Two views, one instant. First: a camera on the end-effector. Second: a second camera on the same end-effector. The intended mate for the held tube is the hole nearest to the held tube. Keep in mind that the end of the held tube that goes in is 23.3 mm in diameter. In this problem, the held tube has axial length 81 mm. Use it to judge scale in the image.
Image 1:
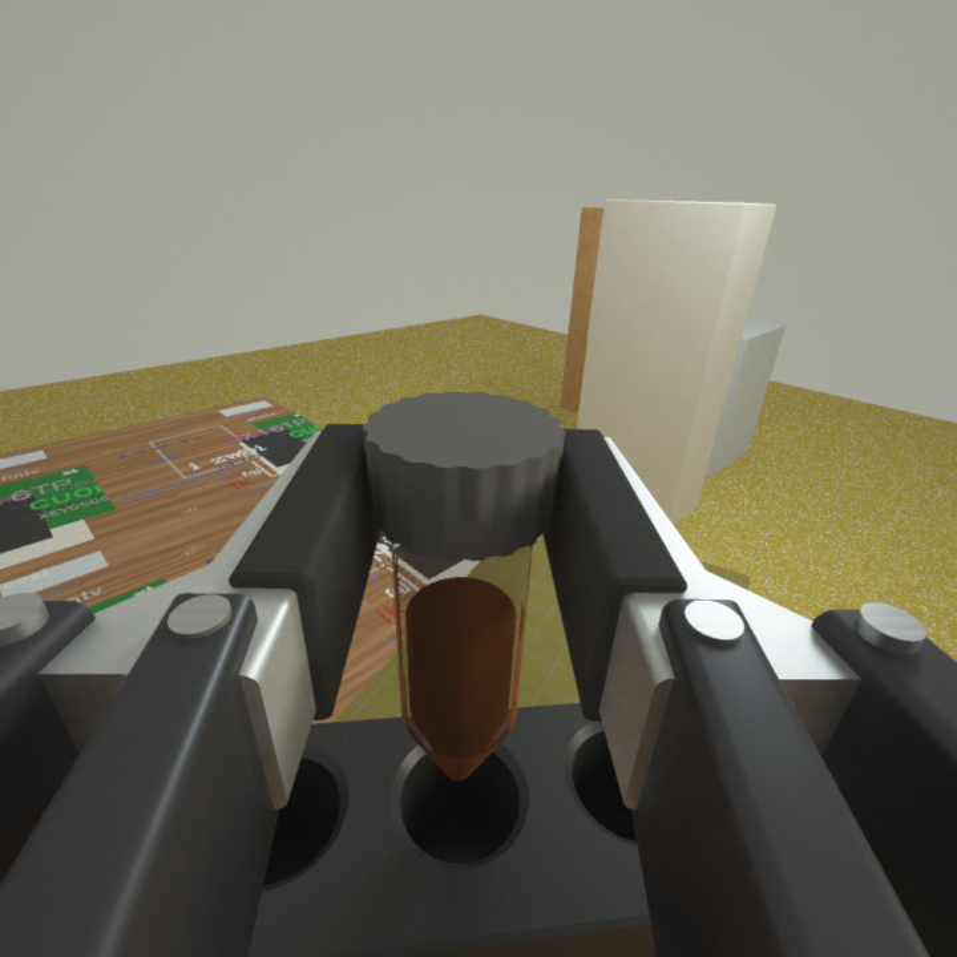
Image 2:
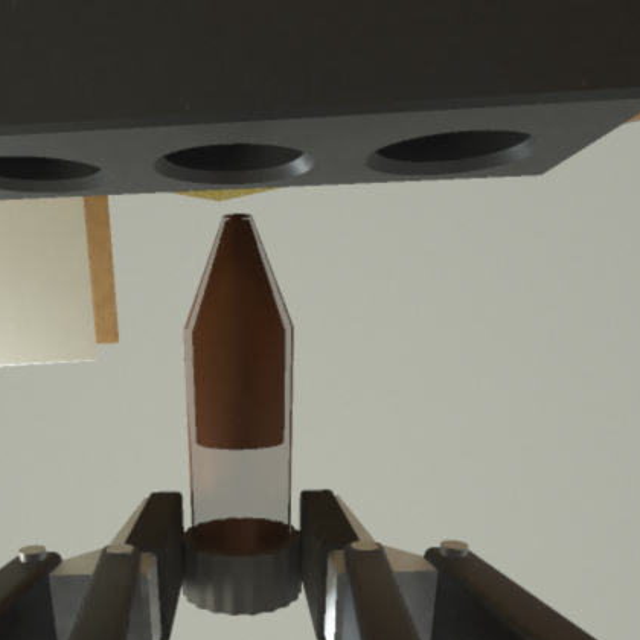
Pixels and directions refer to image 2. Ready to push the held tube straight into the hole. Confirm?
Yes. It's lined up and straight, so guide it straight in.
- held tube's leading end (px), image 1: (458, 768)
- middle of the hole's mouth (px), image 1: (460, 791)
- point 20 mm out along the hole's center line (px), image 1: (461, 734)
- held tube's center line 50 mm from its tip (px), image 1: (461, 590)
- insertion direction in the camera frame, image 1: [-0.03, 0.88, 0.47]
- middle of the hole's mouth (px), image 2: (233, 166)
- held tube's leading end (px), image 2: (237, 216)
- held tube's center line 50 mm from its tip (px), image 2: (240, 463)
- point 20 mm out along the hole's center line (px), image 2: (235, 279)
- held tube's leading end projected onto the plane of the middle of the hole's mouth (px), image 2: (236, 166)
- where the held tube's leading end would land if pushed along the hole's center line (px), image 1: (457, 791)
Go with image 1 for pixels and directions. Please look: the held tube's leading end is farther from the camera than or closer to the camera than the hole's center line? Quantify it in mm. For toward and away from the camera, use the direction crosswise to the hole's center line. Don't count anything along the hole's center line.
farther, 0.1 mm
